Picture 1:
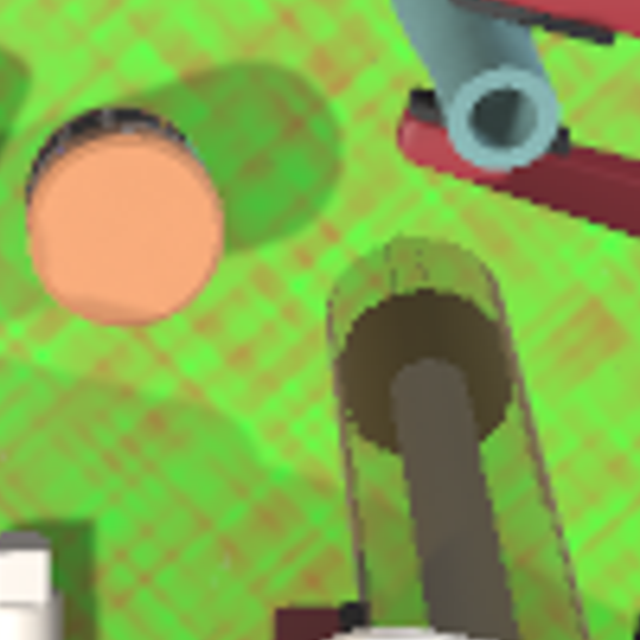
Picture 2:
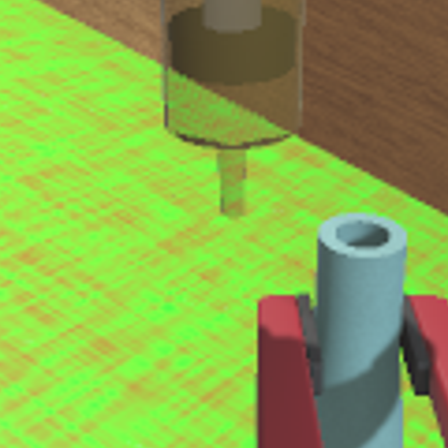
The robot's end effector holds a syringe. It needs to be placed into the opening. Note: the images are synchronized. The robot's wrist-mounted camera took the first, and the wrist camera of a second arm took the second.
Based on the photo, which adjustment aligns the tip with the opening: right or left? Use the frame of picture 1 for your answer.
right

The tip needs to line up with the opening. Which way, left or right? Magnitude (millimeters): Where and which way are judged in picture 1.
15.6 mm right

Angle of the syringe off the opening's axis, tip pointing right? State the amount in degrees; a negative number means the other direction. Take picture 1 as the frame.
1.4

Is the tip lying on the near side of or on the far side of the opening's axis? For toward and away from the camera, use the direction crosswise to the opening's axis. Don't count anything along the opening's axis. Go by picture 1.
far side

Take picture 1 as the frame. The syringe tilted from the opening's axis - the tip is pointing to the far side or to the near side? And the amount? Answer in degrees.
0.3° to the near side
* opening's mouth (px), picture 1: (503, 119)
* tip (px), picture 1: (401, 247)
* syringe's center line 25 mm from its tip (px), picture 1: (423, 362)
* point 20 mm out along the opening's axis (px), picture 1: (532, 201)
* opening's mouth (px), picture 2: (362, 234)
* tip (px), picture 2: (232, 213)
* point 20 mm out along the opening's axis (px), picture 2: (371, 110)
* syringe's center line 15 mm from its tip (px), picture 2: (232, 122)
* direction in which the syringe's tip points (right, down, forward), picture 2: [0.02, 0.92, 0.39]
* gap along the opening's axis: 0.2 mm
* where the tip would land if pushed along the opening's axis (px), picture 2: (232, 214)
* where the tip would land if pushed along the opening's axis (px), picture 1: (401, 246)
